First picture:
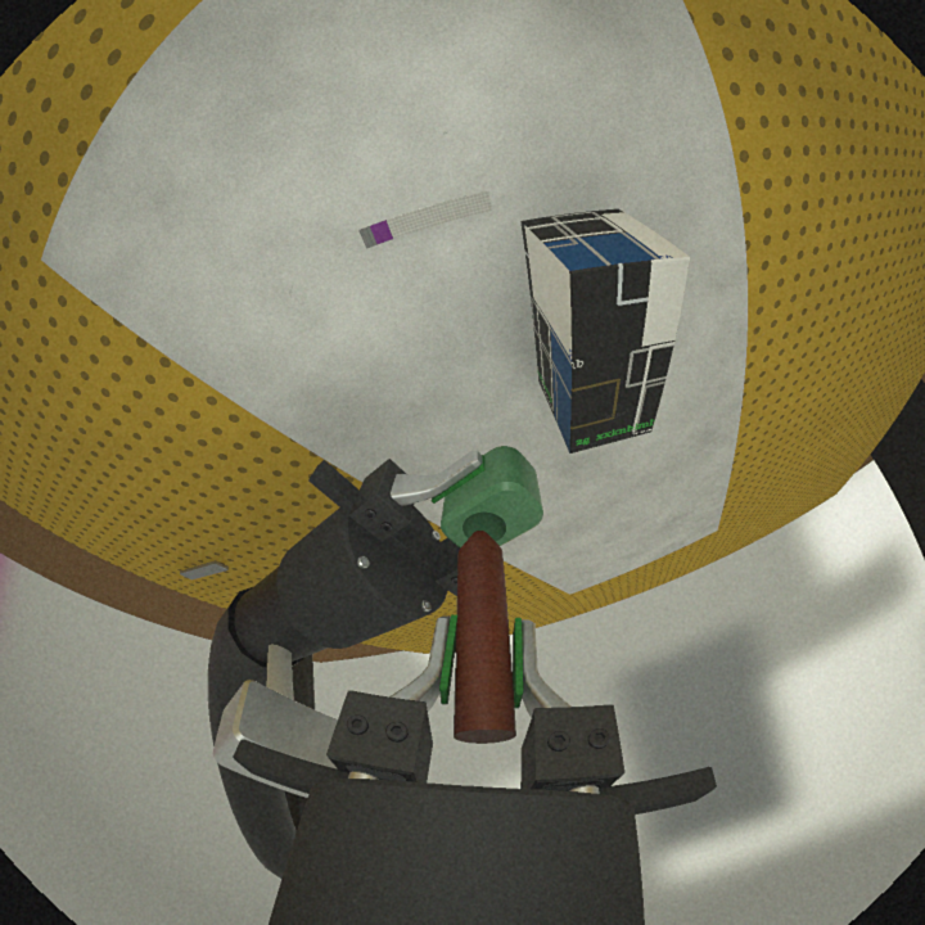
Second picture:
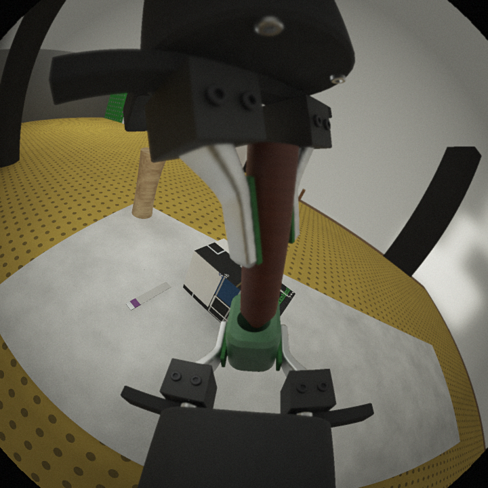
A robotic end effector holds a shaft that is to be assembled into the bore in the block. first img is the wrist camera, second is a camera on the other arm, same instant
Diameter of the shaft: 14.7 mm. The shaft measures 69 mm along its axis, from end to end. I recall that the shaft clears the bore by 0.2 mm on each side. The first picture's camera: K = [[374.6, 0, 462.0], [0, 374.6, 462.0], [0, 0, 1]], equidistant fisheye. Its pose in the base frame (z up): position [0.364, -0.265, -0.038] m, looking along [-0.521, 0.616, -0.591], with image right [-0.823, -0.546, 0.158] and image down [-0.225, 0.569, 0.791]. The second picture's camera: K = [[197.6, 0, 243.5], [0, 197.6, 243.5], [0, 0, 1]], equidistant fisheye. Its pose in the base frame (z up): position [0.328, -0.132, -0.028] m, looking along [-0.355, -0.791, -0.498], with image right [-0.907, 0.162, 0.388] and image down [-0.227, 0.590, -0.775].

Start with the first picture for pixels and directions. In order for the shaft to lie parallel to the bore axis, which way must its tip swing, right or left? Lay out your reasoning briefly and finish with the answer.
Tip at (480, 535)
50 mm back along its center line: (483, 668)
If it were straight, that would be at (475, 668)
The difference has a component of 7.9 px right
At about 3.87 px/mm, that's 7.9 / 3.87 = 2.0 mm
Its back end leans asin(2.0 / 50) = 2° that way, so its tip points left
So: right
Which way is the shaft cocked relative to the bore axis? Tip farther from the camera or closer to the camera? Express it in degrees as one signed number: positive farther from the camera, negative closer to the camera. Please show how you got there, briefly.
Tip at (480, 535)
50 mm back along its center line: (483, 668)
If it were straight, that would be at (475, 668)
The difference has a component of 0.2 px farther from the camera
At about 1.55 px/mm, that's 0.2 / 1.55 = 0.1 mm
Its back end leans asin(0.1 / 50) = 0° that way
So: 0
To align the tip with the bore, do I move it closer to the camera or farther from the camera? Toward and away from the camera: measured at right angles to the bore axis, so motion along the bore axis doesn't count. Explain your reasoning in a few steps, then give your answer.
The first picture: tip at (480, 535), bore at (484, 528)
The second picture: tip at (256, 323), bore at (254, 319)
Let g be the gap along the axis, d the offset away from the first picture's camera, and s the offset to the right in the first picture
s ≈ -1.5 mm
In the first picture it looks 2.5 mm out along the axis: 0.69 g + 0.72 d + 0.01 s = 2.5
In the second picture it looks -1.7 mm out along the axis: 0.66 g - 0.48 d + 0.57 s = -1.7
Solving: g = 0.7 mm, d = 2.8 mm
So: closer
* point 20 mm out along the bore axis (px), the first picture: (483, 573)
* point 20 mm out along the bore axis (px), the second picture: (256, 284)
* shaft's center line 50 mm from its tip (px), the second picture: (268, 207)
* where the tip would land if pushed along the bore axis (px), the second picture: (256, 324)
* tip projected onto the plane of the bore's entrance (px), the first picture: (480, 534)
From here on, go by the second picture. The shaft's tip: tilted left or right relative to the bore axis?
left
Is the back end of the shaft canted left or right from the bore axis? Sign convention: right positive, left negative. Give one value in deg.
2
